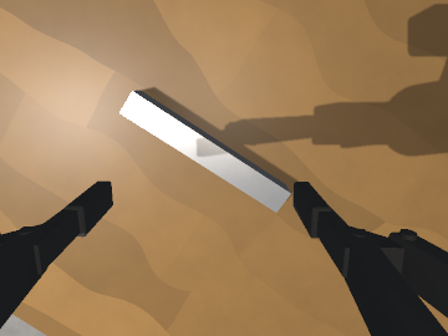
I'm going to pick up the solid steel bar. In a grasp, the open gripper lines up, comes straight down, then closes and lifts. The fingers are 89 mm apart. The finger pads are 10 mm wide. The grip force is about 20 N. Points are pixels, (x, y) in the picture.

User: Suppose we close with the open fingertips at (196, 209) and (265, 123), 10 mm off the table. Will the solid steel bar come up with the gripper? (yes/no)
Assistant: yes
